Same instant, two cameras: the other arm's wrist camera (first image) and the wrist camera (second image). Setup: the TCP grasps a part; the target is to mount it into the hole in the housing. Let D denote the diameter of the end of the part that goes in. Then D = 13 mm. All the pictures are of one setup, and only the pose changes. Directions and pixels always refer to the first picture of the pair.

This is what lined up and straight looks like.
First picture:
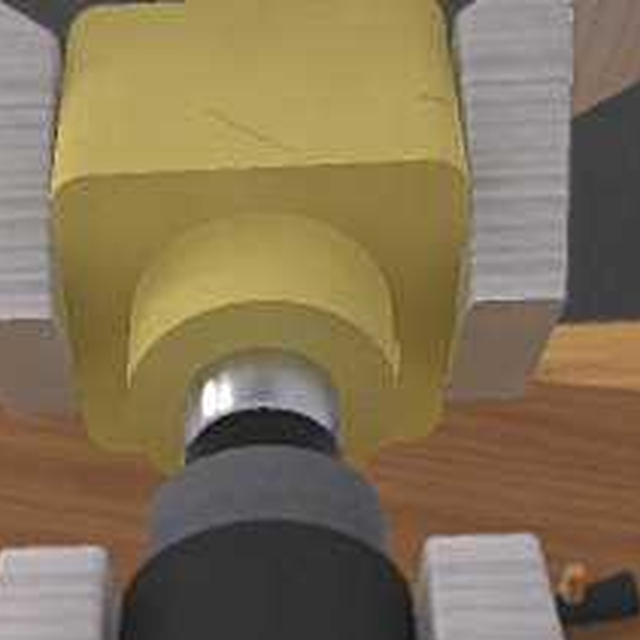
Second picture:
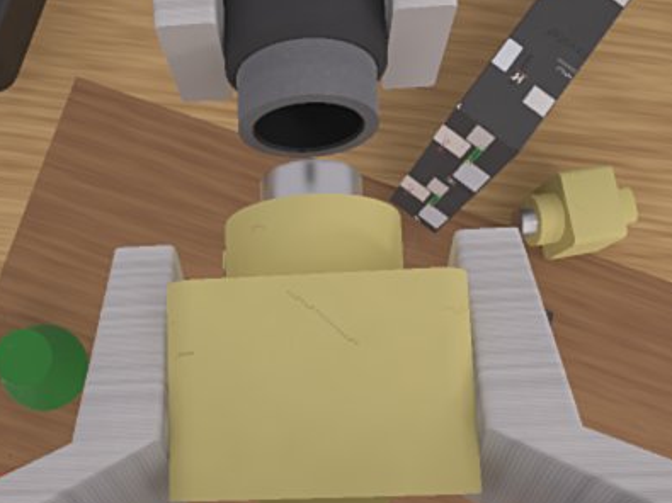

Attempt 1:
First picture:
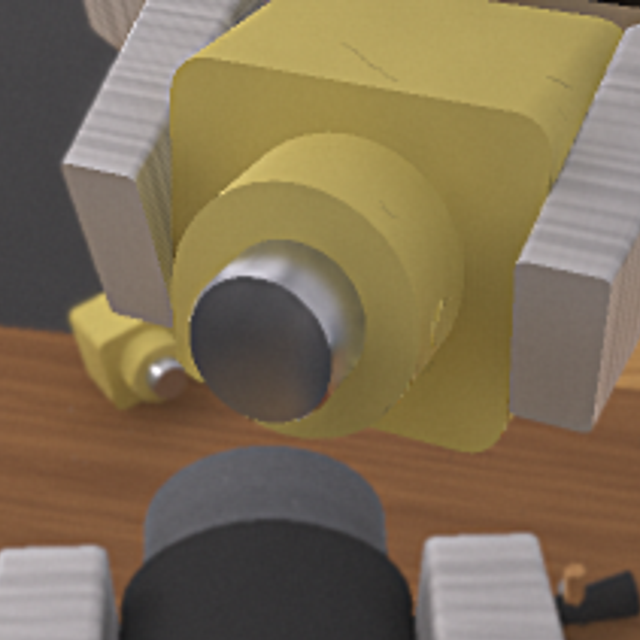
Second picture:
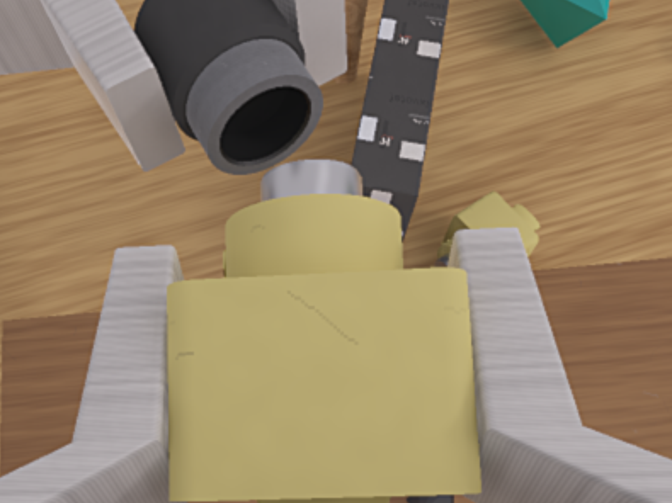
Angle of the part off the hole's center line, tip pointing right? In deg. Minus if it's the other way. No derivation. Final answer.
-26
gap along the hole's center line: 14.0 mm

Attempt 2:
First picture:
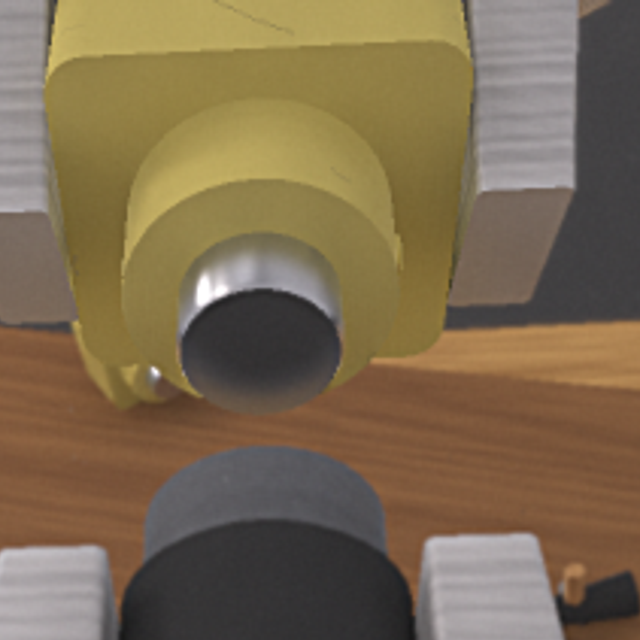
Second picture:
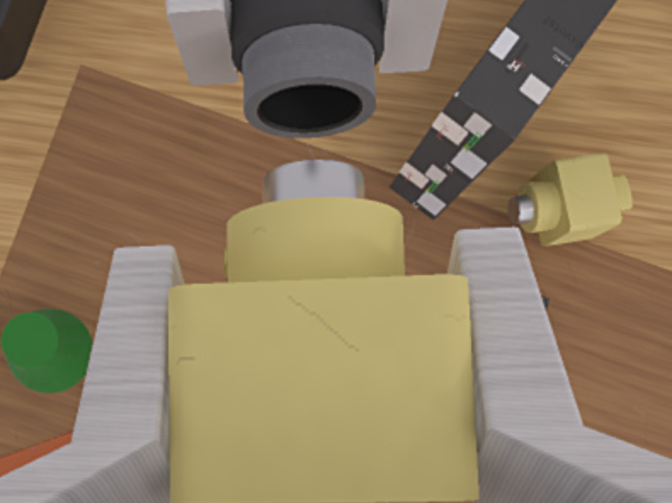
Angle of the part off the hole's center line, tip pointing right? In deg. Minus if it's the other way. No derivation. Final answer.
0
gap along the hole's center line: 12.2 mm
